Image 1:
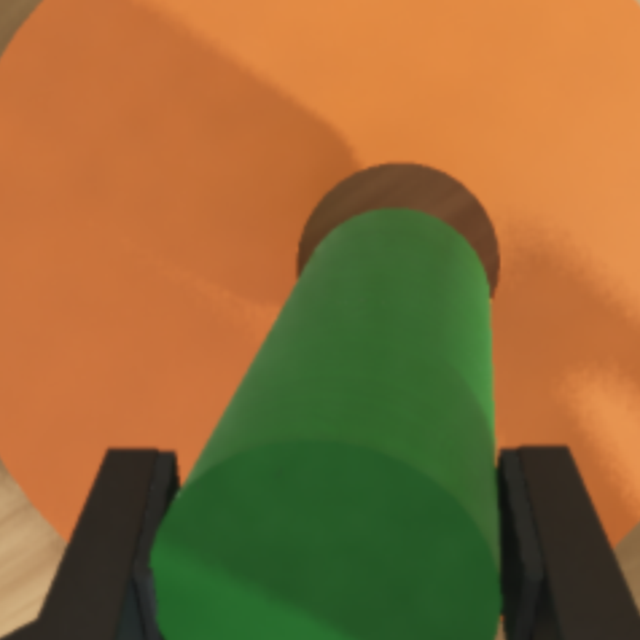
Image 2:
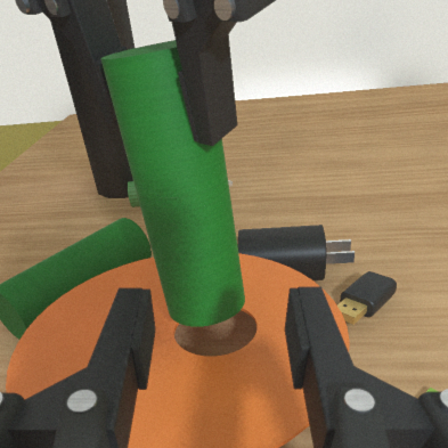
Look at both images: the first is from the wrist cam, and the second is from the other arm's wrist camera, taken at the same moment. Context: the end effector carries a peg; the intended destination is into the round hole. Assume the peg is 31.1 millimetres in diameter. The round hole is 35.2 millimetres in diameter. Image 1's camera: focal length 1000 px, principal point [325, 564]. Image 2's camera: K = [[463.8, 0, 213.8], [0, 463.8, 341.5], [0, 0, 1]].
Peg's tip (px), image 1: [393, 307]
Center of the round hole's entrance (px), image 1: [397, 270]
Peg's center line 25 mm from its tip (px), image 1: [380, 359]
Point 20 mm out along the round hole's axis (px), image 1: [399, 304]
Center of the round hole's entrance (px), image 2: [215, 328]
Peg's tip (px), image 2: [206, 303]
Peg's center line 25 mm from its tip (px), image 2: [194, 246]
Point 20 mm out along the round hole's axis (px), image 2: [210, 288]
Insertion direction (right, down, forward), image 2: [0.10, 0.76, 0.64]
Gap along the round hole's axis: 13.8 mm
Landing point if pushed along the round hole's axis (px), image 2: [210, 330]
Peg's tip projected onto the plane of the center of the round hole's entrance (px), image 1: [392, 284]
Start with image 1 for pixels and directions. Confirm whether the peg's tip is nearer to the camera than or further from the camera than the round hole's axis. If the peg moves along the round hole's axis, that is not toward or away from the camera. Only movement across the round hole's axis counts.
Further
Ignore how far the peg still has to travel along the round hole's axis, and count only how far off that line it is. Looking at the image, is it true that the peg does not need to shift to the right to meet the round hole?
No
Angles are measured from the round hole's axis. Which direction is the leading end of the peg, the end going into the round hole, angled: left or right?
right
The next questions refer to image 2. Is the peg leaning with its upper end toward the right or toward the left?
Its upper end is leaning toward the left.
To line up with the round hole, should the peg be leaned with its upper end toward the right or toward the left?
Its upper end should be leaned toward the right.
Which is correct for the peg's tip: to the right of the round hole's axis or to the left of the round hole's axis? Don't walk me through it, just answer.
Left
